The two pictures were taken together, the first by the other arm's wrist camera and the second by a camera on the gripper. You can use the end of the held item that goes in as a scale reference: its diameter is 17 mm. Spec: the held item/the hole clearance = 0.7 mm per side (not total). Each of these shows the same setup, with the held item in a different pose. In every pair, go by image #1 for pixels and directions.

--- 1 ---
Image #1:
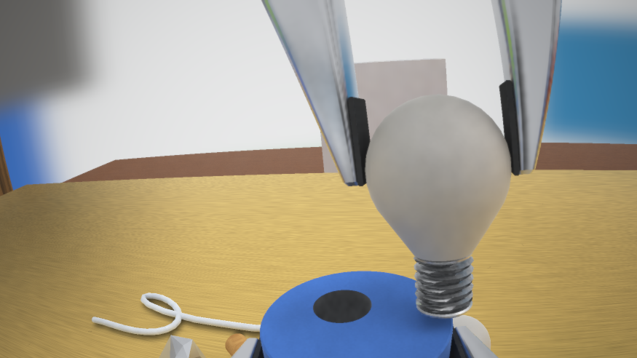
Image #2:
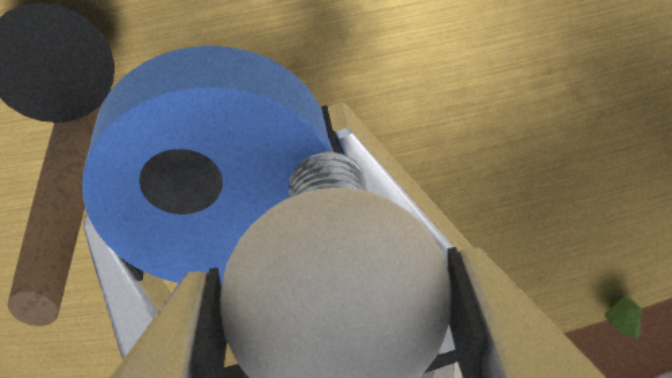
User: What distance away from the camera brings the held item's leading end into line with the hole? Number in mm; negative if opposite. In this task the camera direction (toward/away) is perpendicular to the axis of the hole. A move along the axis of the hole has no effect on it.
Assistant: 7.1

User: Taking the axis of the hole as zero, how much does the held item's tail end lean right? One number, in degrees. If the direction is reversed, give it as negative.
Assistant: -3

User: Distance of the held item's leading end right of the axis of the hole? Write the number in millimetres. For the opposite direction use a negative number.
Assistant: 30.7

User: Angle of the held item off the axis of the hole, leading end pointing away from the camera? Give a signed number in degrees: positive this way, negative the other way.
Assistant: -9

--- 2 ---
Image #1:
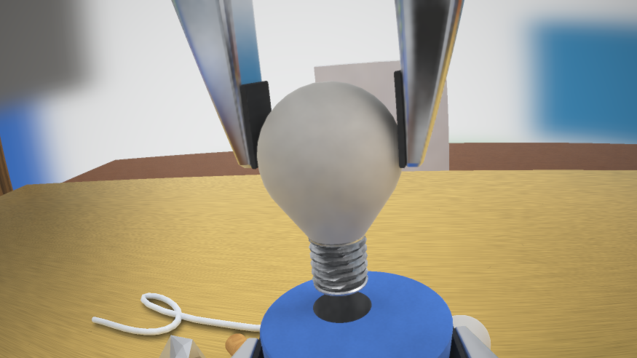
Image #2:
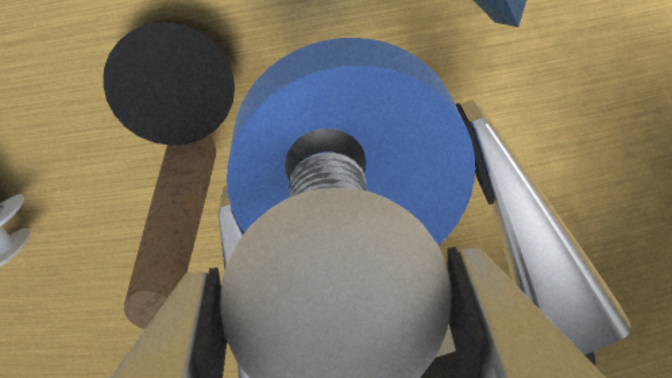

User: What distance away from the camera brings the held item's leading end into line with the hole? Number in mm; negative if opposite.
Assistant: 0.0

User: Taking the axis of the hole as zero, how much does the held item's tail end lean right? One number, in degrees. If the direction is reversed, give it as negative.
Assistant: 0

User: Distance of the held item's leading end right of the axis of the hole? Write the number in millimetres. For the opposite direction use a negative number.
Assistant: 0.0

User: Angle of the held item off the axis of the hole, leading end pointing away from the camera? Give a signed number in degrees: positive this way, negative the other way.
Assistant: 0

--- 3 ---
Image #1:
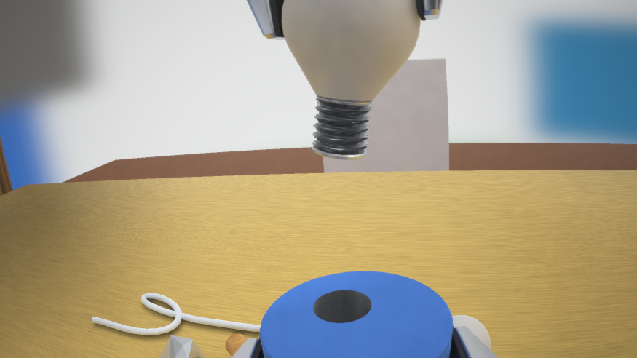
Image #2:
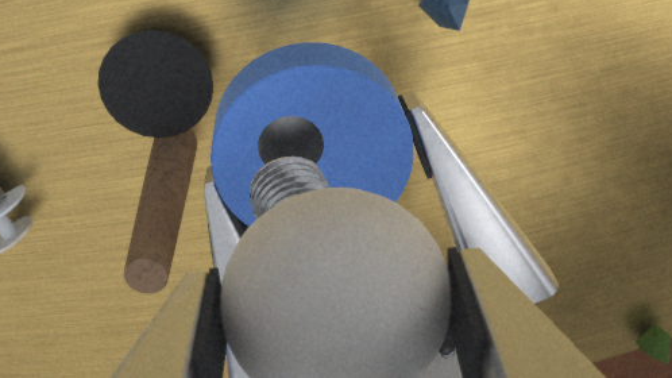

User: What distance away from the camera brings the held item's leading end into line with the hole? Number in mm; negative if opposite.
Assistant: -13.2

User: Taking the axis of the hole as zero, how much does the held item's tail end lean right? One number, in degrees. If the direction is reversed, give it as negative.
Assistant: 10

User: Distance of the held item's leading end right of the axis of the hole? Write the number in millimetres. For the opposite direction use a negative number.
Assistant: 2.6

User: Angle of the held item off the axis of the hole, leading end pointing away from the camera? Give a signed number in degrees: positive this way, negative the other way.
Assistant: 3

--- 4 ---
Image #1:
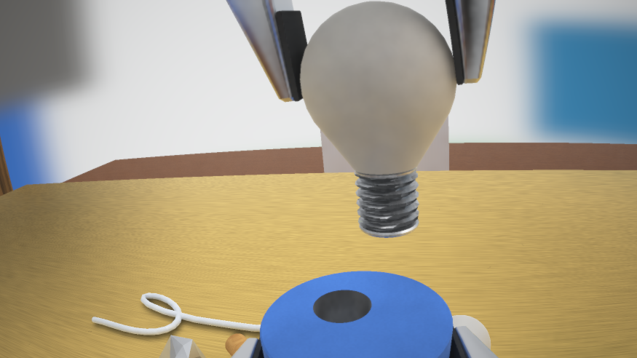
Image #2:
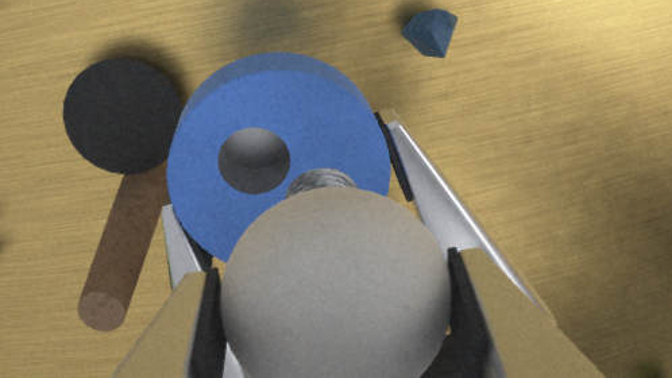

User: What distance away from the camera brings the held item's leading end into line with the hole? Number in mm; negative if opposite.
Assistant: 3.3

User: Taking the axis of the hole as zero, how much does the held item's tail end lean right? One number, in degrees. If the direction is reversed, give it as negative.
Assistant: -1

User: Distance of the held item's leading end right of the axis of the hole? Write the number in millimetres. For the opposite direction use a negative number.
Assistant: 14.6

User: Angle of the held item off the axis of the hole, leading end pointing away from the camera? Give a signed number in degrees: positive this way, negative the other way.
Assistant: 0
